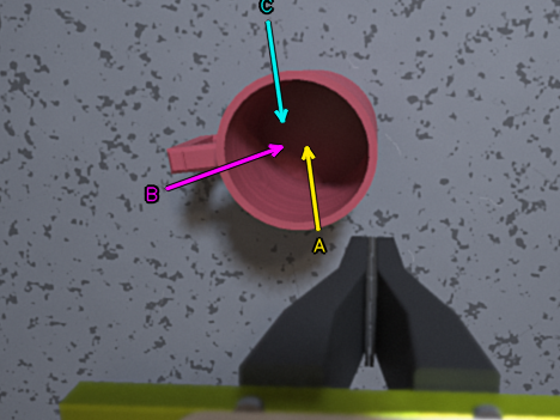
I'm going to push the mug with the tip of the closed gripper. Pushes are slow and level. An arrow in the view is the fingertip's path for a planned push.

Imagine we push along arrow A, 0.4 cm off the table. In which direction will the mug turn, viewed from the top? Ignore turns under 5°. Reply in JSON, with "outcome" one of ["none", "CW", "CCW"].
{"outcome": "none"}
